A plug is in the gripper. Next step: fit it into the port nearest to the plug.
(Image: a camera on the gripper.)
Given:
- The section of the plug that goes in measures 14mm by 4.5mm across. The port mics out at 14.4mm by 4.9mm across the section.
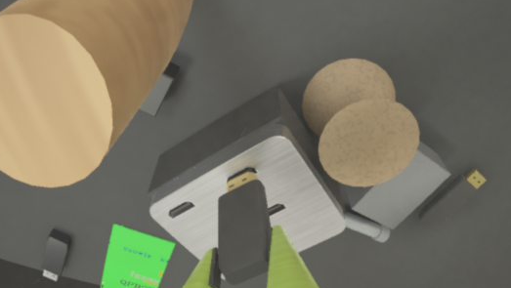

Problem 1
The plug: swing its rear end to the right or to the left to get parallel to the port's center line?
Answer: left

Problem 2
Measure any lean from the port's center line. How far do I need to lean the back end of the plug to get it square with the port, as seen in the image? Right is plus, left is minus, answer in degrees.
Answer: -3°

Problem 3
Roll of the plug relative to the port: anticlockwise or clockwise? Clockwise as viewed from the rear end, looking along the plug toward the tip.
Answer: clockwise

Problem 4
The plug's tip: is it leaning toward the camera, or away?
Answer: away
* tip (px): (240, 180)
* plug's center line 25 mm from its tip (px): (243, 220)
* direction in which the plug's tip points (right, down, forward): [-0.19, -0.58, 0.79]
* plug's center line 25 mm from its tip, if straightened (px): (239, 222)
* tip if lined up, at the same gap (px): (240, 180)
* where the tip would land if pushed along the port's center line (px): (240, 176)
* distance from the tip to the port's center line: 0 mm
